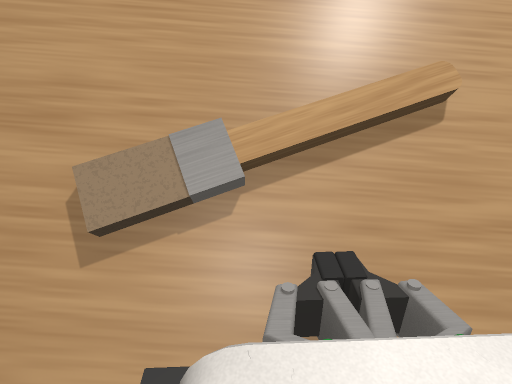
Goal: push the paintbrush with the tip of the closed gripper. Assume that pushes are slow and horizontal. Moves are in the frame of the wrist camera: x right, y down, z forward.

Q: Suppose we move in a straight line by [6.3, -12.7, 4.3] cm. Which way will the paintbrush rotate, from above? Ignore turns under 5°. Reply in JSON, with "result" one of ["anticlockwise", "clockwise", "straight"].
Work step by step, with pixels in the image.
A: The push goes from [331, 270] to [425, 25].
In the image, it goes mostly up.
The center of mass is at [258, 143].
The push's line passes right of the center of mass.
Pushing up, right of the center of mass, turns it counterclockwise.
Answer: {"result": "anticlockwise"}

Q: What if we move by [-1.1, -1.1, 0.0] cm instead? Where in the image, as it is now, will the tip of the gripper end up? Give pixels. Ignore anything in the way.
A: [306, 246]

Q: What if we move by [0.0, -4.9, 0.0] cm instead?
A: [331, 156]

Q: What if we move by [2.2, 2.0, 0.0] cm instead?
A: [381, 318]
